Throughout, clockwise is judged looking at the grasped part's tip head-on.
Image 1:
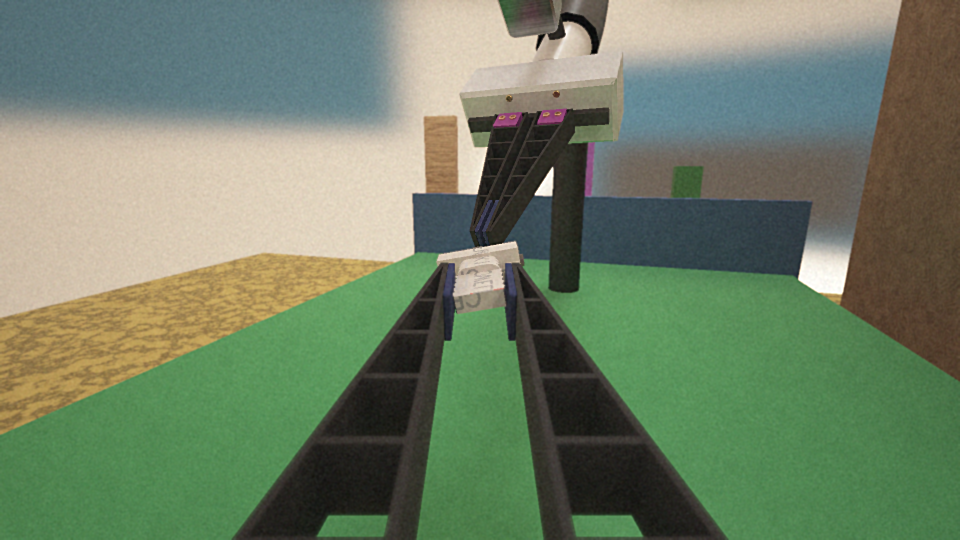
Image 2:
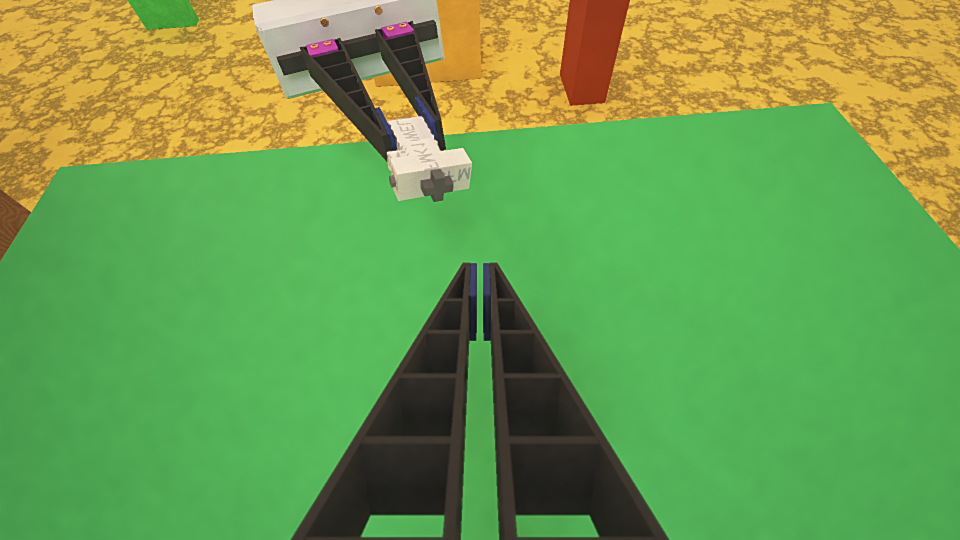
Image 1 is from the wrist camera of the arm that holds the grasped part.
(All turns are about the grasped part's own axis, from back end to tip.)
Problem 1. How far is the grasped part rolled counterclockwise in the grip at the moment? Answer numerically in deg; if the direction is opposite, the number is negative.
-10
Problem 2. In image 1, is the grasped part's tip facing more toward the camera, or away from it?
Away
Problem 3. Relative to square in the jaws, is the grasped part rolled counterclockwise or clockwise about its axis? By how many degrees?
Clockwise, 10 deg
